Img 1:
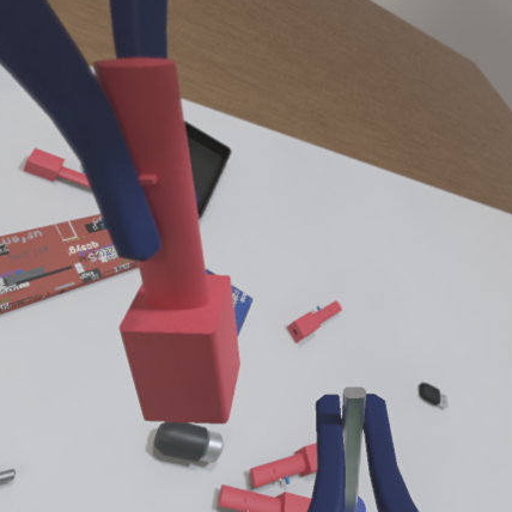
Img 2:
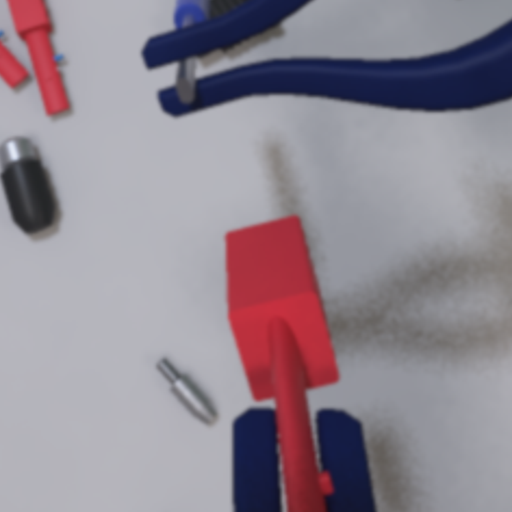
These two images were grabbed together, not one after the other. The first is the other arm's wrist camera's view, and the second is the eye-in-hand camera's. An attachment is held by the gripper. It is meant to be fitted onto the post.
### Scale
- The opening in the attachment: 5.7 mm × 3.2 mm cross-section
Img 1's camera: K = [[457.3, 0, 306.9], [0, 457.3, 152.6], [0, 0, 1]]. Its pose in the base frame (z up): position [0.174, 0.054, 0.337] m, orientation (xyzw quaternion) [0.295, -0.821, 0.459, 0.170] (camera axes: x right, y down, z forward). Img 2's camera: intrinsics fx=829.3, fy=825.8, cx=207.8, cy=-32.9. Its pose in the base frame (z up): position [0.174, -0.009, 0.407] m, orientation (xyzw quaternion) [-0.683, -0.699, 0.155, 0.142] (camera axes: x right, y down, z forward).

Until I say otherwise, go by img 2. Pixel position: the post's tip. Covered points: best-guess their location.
(184, 90)
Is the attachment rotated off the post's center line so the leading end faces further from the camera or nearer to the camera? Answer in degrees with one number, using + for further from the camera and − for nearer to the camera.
0
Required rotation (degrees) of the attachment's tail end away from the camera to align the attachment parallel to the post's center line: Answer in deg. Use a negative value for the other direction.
0
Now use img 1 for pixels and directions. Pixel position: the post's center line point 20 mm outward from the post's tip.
(358, 329)
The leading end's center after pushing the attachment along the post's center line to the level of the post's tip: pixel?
(199, 418)
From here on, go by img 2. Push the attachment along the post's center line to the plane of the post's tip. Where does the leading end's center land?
(269, 236)
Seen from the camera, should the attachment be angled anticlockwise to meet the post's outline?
Yes
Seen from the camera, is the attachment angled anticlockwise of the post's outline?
No
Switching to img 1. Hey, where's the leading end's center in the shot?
(194, 389)
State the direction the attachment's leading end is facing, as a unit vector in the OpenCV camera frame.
[0.01, 0.89, 0.45]
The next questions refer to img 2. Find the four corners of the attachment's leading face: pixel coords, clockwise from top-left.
(223, 231), (298, 212), (321, 291), (247, 310)
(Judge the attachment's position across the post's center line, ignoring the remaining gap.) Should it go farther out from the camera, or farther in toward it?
Farther in toward the camera, 31.2 mm.
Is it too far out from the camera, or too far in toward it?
Too far out from the camera, 31.2 mm.
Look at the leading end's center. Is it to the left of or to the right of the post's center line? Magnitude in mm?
right, 15.2 mm
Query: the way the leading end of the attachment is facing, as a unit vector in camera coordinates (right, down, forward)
[0.00, -0.20, 0.98]
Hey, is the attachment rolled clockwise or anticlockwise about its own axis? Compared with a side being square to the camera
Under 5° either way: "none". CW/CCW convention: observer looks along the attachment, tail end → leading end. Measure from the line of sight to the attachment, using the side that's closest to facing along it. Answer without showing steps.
anticlockwise
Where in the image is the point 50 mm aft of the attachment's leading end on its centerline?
(301, 476)
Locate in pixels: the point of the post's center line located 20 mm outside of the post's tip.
(180, 130)
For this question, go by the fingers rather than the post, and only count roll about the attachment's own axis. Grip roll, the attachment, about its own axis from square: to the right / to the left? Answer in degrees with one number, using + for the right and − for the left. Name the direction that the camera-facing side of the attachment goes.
-16
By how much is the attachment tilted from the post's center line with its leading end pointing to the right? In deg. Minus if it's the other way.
0
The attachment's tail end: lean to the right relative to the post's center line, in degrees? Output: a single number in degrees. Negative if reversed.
0
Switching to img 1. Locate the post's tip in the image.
(354, 392)
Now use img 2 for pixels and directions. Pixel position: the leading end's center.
(272, 262)
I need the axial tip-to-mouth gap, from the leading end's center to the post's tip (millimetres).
9.5 mm
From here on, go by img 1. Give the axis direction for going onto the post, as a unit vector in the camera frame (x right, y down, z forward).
[0.00, 0.89, 0.45]
